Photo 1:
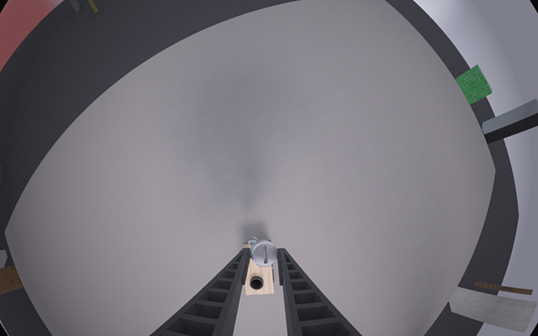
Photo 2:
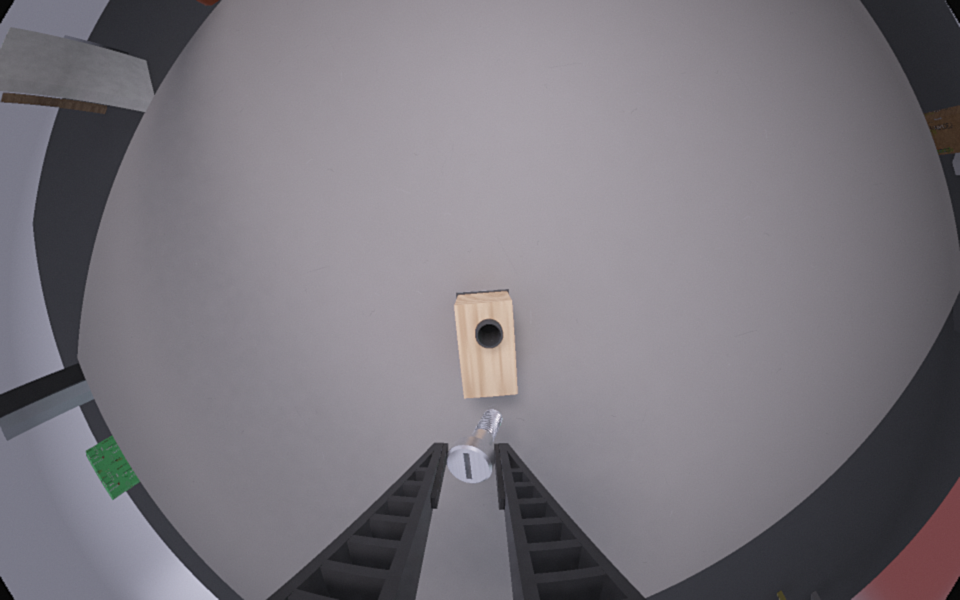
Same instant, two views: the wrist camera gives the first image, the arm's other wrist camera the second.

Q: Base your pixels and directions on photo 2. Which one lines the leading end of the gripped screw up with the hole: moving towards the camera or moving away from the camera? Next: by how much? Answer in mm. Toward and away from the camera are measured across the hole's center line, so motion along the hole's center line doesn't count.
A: 42 mm towards

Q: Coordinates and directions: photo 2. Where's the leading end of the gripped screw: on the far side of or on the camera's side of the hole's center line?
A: Far side

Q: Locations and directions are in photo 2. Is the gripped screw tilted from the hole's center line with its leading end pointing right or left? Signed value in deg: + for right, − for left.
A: 15

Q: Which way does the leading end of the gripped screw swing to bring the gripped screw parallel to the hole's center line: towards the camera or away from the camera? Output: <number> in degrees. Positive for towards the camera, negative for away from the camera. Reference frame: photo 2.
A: 1

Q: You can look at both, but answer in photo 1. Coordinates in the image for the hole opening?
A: (256, 284)

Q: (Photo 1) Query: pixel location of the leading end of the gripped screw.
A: (253, 242)

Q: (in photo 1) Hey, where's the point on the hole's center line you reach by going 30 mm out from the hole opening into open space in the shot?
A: (254, 298)

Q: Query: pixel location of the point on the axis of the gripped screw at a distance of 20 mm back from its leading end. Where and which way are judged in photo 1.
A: (258, 247)

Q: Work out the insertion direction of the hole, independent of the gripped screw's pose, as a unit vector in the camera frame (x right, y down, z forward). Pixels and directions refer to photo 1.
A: [0.00, 0.17, 0.99]

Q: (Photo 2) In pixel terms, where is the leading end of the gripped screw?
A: (493, 417)

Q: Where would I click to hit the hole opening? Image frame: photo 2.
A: (489, 335)

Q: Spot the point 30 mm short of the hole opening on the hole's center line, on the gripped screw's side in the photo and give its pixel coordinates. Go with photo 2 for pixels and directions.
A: (491, 356)

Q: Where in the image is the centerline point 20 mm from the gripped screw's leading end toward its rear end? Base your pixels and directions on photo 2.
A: (482, 438)

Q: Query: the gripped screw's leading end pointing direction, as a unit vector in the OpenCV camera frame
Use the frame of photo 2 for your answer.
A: [0.27, -0.16, 0.95]

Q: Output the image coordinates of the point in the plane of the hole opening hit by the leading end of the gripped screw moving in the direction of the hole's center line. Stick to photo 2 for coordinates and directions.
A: (492, 416)

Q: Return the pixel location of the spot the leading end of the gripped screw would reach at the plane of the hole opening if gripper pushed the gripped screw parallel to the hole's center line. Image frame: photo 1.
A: (253, 242)

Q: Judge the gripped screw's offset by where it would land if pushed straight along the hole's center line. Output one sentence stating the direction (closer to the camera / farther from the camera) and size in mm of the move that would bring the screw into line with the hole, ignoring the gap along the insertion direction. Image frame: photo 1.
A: Move it 41 mm farther from the camera.

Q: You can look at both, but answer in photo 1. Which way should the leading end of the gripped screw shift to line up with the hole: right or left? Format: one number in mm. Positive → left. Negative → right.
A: -11
